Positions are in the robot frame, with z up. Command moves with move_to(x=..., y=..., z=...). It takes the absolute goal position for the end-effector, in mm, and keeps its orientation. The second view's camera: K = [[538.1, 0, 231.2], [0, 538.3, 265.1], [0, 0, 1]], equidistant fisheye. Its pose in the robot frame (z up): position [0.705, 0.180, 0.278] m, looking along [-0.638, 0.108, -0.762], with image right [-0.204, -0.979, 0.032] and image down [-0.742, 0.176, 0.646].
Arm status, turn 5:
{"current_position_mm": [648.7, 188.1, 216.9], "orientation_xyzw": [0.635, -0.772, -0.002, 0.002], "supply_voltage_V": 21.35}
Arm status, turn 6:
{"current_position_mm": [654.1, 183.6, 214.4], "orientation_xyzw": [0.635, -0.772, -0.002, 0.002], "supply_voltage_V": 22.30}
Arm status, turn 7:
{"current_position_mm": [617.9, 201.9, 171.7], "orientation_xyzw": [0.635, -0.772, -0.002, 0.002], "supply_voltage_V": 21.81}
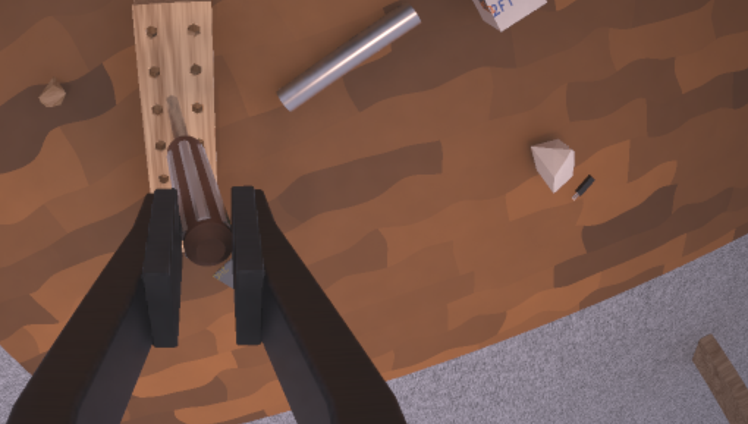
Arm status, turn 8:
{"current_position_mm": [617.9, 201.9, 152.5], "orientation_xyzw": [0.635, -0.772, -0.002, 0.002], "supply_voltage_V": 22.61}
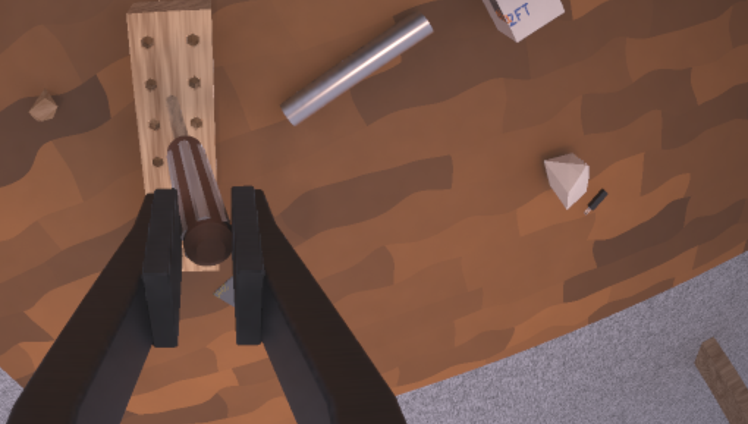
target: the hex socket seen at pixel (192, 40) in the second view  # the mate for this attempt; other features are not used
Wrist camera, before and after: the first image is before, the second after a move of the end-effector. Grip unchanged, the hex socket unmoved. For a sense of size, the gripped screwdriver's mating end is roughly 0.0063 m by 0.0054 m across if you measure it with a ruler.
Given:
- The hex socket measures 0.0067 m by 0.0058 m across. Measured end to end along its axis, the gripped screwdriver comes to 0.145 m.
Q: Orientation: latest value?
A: [0.635, -0.772, -0.002, 0.002]

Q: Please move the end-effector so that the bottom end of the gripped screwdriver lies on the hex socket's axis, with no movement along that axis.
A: move_to(x=646.1, y=184.4, z=152.5)

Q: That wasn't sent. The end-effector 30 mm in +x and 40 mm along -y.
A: move_to(x=647.9, y=161.9, z=152.5)
